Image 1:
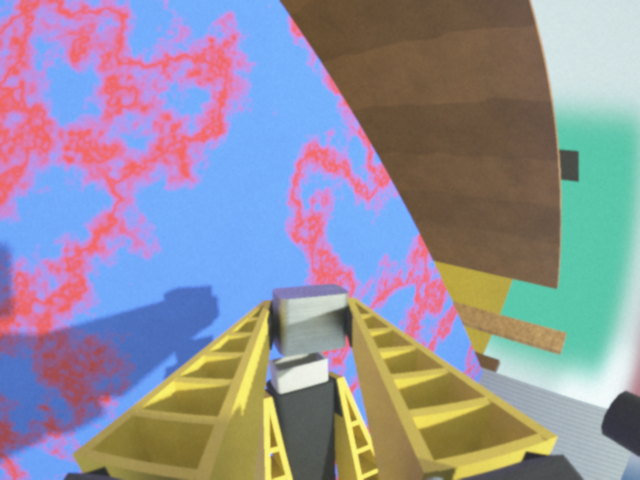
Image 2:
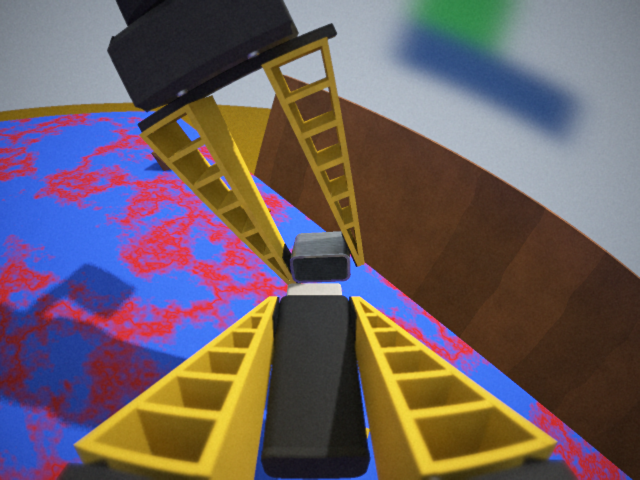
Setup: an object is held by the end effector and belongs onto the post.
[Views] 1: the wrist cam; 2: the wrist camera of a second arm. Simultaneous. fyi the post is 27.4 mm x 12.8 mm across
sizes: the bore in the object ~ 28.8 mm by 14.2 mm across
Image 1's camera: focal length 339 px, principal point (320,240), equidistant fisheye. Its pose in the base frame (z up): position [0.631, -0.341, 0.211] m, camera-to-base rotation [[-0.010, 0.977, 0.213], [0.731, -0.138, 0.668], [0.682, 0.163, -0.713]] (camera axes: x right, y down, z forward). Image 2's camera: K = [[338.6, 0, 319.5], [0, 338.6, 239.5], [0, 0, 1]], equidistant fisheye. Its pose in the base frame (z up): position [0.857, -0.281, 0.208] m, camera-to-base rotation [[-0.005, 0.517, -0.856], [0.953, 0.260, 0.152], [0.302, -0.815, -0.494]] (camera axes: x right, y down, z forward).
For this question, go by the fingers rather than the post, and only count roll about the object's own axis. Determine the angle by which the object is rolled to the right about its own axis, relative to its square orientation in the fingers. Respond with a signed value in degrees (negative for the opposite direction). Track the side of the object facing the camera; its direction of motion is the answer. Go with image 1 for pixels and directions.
19
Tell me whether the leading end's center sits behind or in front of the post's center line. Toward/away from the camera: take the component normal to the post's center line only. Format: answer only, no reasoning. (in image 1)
In front
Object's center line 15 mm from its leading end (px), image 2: (321,254)
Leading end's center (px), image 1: (309,344)
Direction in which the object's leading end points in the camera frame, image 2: [-0.05, 0.46, -0.89]
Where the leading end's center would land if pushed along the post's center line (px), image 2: (320,280)
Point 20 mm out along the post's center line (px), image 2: (314,272)
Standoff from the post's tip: 11.3 mm
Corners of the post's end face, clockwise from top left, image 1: (267,360), (317,348), (328,358), (276,372)
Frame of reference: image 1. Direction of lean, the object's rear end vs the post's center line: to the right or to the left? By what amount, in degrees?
4° right
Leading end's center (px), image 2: (320,269)
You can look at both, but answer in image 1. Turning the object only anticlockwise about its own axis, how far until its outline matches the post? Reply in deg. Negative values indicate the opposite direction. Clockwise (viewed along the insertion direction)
5
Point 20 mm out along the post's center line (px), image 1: (295,323)
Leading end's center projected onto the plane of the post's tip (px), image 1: (310,365)
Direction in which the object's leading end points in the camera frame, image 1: [-0.02, 0.99, 0.14]
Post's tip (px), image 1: (298,359)
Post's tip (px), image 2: (314,293)
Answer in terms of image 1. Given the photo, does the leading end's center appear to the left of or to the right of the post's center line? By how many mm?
6.0 mm right
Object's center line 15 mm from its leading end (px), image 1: (310,315)
